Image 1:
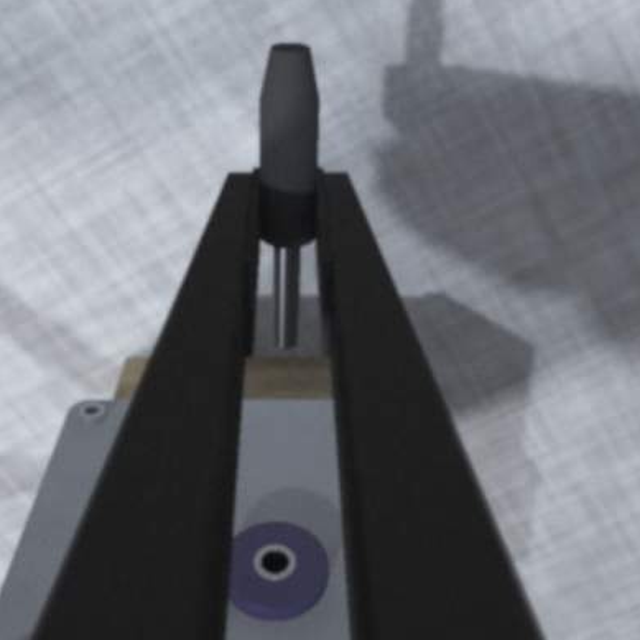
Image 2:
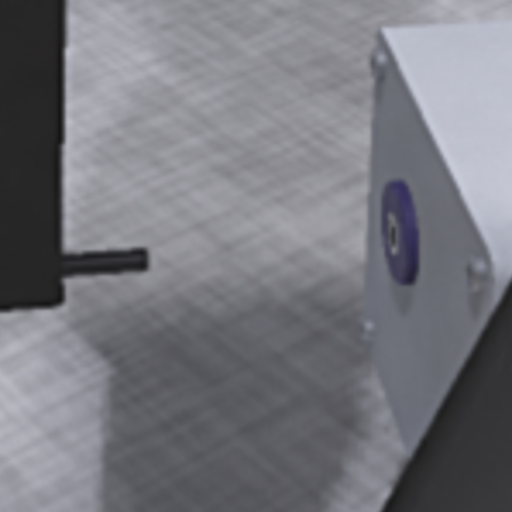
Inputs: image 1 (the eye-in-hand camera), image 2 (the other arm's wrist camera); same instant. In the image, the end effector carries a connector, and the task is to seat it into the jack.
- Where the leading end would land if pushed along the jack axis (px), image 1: (285, 552)
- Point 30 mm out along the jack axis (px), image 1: (274, 407)
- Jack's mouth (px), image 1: (274, 561)

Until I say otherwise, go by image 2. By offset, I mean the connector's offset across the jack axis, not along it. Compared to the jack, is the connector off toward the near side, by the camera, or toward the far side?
Toward the far side, 2.5 mm.
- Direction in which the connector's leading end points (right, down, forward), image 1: [-0.01, 0.94, 0.33]
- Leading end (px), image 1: (285, 343)
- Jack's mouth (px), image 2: (392, 233)
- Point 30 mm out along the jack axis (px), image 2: (210, 250)
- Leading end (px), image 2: (148, 259)

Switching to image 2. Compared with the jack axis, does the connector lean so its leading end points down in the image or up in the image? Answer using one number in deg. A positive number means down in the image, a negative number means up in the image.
0
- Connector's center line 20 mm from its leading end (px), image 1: (287, 222)
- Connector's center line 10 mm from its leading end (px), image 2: (87, 263)
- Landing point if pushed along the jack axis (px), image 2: (389, 237)
